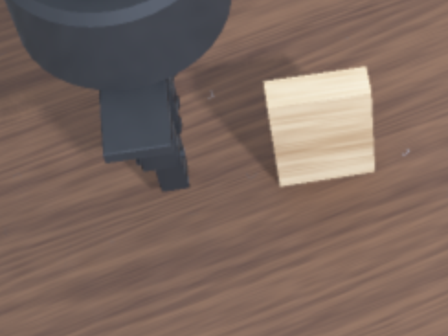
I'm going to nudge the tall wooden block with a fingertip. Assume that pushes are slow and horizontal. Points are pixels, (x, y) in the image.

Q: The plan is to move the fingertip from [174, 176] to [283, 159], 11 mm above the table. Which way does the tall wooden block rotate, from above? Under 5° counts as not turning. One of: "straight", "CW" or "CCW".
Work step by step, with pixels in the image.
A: In the image, it goes mostly right.
The center of mass is at [321, 128]. Projected to the push's height, it's at [324, 154].
The push's line passes through the center of mass.
Pushing right, through the center of mass, slides it with almost no turn.
Answer: straight
